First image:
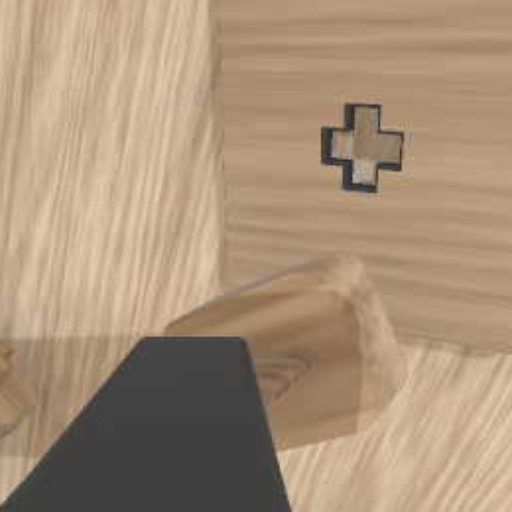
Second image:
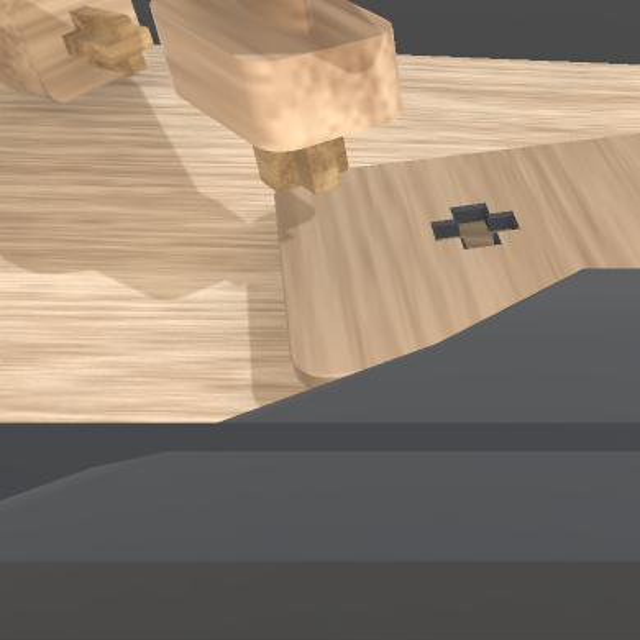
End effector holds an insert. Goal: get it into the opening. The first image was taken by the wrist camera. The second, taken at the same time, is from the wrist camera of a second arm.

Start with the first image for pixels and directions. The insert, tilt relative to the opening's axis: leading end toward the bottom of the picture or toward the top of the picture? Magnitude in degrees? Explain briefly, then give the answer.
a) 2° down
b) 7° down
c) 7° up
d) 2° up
Leading end at [334, 318]
30 mm back along its center line: [263, 373]
If it were straight, that would be at [264, 379]
The difference has a component of 5.8 px toward the top of the picture
At about 5.24 px/mm, that's 5.8 / 5.24 = 1.1 mm
Its tail end leans asin(1.1 / 30) = 2° that way, so its leading end points toward the bottom of the picture
So: a
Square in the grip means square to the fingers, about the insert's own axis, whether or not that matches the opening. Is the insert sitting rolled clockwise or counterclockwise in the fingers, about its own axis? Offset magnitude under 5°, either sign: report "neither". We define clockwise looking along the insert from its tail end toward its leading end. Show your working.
Across its leading end, its midline runs from [320, 285] to [348, 350]
Square in the fingers, that would run from [336, 284] to [332, 350]
So it's rolled about 29° counterclockwise
So: Counterclockwise
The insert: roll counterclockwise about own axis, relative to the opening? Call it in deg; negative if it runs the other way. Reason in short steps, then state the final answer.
Across its leading end, its midline runs from [320, 285] to [348, 350]
Matched to the opening, that would run from [336, 284] to [333, 350]
So it's rolled about 28° counterclockwise
So: 28
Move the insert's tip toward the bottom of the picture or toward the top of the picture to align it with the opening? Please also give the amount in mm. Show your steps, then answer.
Leading end at [334, 318], opening at [360, 148]
Gap along the axis ≈ 17.2 mm
Pushed straight in, it lands at [366, 290]
Its miss has a component of 140.1 px toward the bottom of the picture
Scale that way ≈ 4.61 px/mm
Offset = 140.1 / 4.61 = 30.4 mm
So: 30.4 mm up
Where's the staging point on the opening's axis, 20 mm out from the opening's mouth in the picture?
[320, 167]
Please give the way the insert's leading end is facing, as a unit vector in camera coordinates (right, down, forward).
[0.49, -0.33, 0.81]
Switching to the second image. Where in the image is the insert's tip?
[306, 176]
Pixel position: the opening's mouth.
[475, 225]
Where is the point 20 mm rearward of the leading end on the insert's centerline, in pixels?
[284, 74]
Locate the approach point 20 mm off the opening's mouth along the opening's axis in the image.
[463, 138]
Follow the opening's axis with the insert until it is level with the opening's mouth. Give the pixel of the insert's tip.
[326, 253]
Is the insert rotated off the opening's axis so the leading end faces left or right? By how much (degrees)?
2° left
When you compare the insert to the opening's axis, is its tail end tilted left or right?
Right
